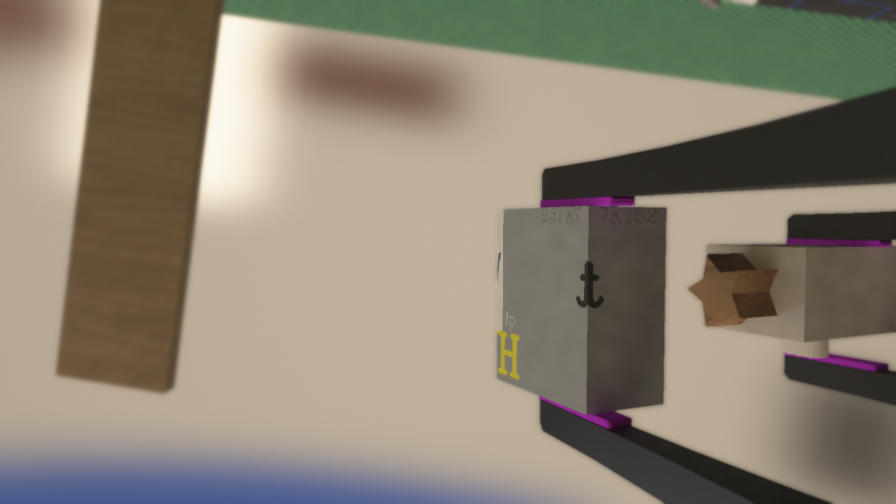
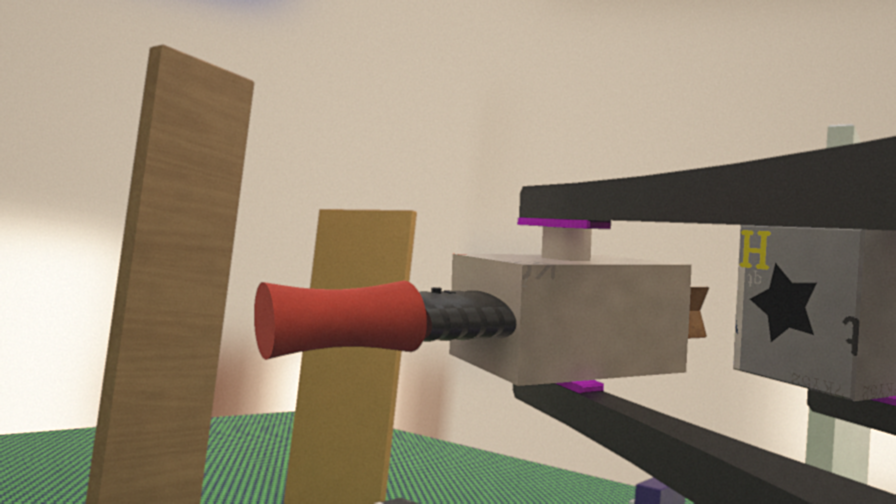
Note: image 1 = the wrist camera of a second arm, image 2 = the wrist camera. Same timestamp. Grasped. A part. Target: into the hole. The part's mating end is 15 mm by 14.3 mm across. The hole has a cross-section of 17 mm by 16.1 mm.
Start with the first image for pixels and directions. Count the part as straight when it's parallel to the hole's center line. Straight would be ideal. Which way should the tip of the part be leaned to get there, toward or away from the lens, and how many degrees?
Away from the lens, 1.6°
